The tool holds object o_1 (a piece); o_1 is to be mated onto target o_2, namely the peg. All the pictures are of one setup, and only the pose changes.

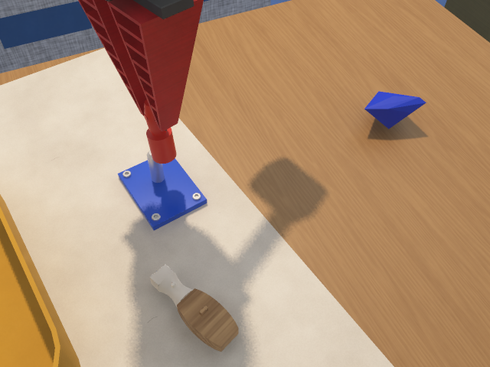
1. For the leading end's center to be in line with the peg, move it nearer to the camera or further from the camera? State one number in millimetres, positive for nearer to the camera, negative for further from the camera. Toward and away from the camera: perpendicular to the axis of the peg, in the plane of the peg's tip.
-7
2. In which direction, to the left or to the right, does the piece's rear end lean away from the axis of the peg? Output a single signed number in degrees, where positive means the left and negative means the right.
+3
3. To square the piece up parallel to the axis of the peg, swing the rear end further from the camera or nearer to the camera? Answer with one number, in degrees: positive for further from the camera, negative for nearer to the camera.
-5

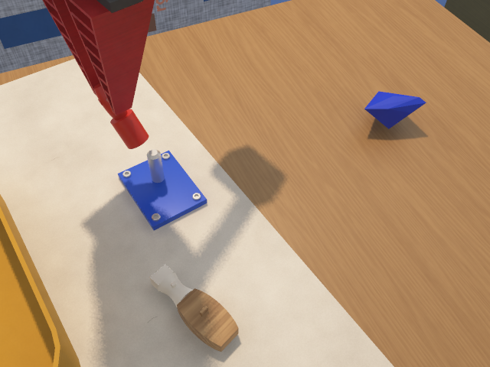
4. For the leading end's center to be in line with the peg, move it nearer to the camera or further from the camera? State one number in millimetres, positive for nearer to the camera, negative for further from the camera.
+6
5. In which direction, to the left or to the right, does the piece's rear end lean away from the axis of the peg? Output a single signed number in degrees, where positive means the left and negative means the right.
+20
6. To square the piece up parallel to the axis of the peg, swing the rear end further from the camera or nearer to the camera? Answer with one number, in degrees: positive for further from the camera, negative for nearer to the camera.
-24

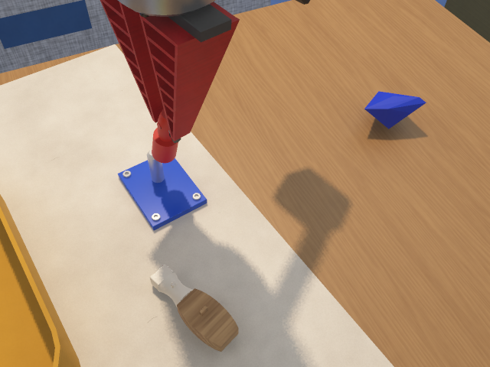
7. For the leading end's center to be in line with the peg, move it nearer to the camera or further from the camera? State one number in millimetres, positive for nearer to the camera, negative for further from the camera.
-5
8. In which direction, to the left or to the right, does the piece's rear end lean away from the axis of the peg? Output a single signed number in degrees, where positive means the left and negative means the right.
-8
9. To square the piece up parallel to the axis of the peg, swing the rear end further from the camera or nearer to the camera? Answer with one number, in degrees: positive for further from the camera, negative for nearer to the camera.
+12

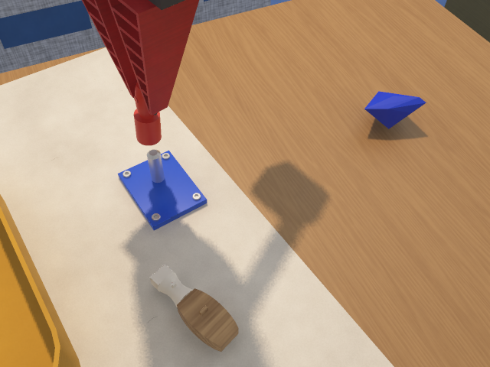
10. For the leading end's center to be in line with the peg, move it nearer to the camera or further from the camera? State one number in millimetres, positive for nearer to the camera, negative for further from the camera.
+4
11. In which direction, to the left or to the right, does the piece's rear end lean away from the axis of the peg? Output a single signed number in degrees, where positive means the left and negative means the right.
-4

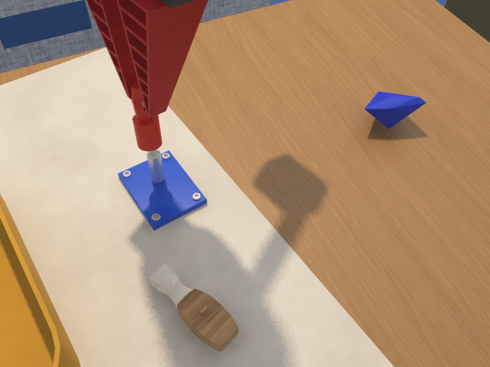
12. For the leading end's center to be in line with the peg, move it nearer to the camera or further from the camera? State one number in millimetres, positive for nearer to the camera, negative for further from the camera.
-1
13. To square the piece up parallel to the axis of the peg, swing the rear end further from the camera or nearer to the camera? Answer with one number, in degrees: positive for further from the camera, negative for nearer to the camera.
-8

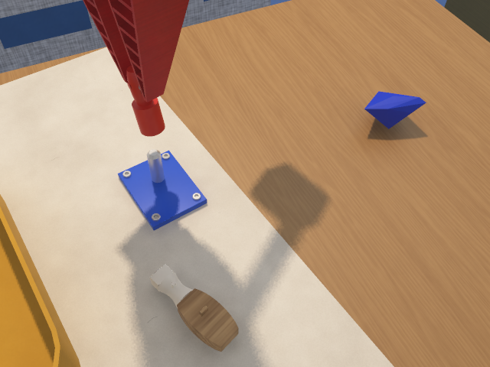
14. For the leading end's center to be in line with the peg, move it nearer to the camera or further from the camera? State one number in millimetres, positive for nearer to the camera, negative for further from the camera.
+1
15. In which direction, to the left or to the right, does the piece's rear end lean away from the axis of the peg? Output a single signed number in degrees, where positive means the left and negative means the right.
+5
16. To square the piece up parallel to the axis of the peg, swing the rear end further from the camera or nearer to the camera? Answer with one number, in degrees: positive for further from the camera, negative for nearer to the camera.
-8

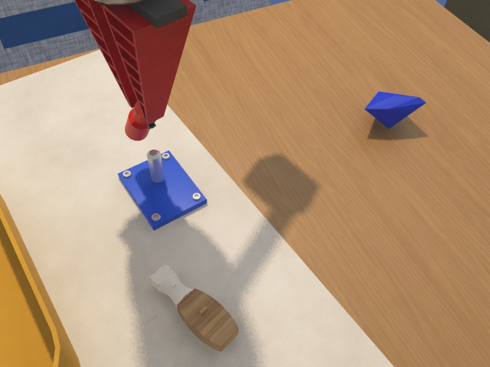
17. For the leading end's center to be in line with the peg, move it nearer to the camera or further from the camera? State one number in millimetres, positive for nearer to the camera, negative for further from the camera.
+21
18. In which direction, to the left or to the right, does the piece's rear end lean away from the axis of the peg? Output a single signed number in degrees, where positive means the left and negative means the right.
-12
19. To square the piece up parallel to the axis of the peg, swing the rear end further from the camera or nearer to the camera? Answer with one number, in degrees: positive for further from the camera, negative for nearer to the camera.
+25

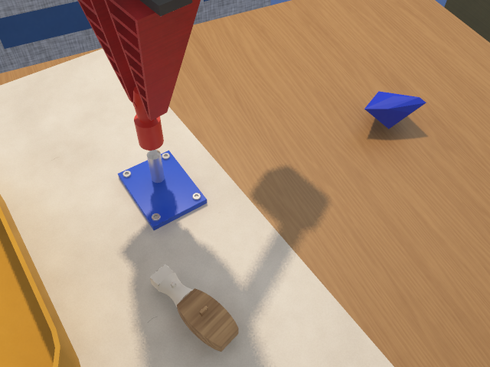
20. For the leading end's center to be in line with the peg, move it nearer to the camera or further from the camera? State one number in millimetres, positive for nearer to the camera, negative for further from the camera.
0
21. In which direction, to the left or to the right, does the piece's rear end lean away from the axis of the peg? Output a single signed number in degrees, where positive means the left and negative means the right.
0
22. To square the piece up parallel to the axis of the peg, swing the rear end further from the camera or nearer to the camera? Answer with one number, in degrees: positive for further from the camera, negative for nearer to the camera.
0
